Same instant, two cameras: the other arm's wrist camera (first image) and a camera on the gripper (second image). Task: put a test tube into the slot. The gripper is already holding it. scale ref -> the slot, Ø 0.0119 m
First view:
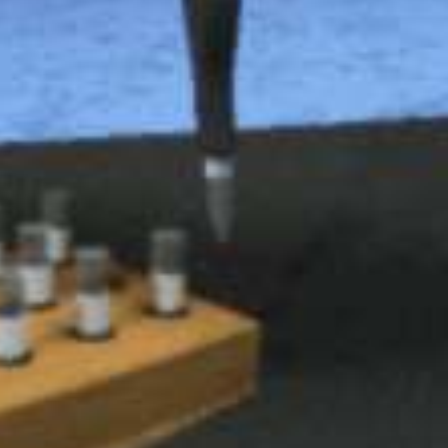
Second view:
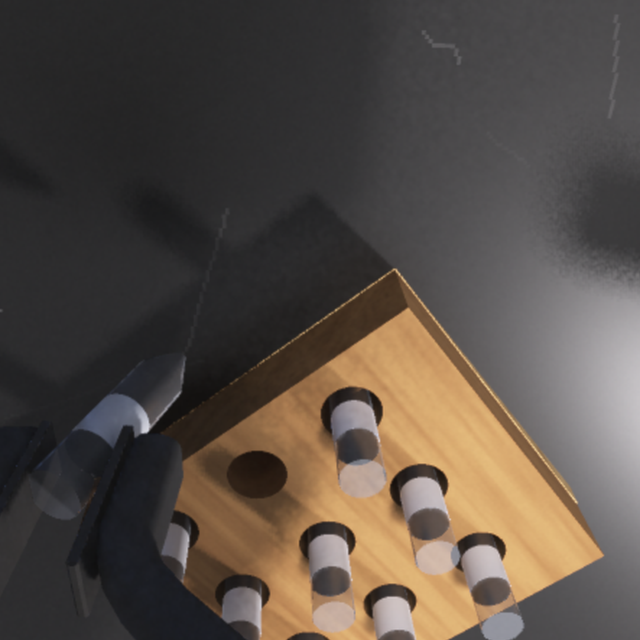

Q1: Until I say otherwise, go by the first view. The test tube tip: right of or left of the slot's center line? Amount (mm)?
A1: Right, 30 mm
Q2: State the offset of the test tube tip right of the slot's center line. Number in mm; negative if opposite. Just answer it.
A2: 30
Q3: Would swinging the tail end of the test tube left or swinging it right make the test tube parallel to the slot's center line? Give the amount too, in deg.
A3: Right, 4 degrees
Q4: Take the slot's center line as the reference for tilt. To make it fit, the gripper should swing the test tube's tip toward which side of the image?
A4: Left
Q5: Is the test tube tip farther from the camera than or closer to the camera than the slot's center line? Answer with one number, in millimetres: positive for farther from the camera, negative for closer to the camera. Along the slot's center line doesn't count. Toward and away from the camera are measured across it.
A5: 14
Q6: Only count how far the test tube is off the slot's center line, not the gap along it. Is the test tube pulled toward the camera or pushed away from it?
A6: pushed
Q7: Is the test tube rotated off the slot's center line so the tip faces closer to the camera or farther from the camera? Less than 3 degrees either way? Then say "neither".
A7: Closer
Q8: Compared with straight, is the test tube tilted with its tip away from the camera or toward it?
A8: It's tilted with its tip toward the camera.
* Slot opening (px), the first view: (108, 284)
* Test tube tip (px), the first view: (223, 241)
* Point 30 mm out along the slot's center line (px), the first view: (109, 173)
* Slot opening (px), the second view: (257, 475)
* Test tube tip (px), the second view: (179, 356)
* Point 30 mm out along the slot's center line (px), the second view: (253, 591)
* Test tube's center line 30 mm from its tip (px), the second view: (76, 469)
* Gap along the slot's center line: 8 mm
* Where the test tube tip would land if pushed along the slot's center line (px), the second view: (185, 333)
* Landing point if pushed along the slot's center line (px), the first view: (222, 269)
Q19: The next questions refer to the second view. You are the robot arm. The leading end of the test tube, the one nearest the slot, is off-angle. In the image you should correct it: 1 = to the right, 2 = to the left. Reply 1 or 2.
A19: 2
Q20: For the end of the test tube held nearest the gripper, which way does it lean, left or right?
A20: left
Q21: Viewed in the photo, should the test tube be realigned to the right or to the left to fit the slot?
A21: Right
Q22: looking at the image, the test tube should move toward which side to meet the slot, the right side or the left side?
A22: the right side
